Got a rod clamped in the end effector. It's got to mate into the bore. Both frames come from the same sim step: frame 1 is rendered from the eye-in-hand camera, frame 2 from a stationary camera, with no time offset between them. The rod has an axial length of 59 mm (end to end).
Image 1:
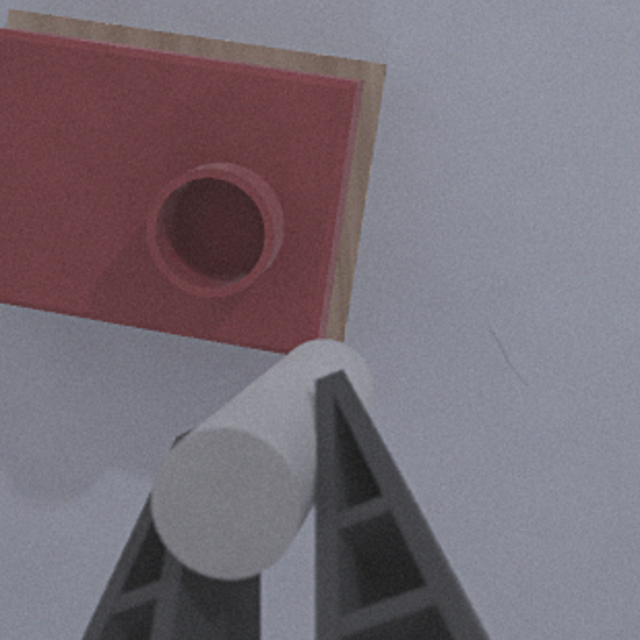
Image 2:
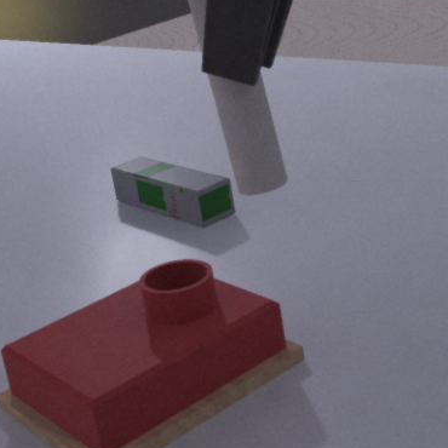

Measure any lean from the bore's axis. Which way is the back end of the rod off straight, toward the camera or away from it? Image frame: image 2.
Away from the camera, by 3°.

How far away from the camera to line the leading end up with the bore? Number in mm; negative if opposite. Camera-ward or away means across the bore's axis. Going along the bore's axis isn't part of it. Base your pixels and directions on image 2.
-1.8

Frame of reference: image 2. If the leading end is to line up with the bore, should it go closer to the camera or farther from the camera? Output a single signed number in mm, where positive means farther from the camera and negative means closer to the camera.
-1.8

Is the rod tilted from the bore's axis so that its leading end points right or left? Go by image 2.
Right
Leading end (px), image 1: [324, 388]
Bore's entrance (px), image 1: [209, 233]
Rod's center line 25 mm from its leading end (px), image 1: [293, 424]
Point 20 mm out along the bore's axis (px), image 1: [178, 254]
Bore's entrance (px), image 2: [175, 275]
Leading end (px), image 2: [263, 185]
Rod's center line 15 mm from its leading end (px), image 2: [249, 133]
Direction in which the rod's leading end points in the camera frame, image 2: [0.25, 0.94, 0.23]
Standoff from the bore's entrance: 20.9 mm
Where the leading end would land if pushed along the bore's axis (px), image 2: [273, 256]
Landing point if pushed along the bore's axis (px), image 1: [341, 351]

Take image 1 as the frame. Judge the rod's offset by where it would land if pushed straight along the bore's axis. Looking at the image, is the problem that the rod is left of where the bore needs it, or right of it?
It's right of it.

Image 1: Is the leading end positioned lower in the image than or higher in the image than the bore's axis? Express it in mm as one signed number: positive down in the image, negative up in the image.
18.1

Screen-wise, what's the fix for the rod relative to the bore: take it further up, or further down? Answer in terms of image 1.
Take it further up on the screen.
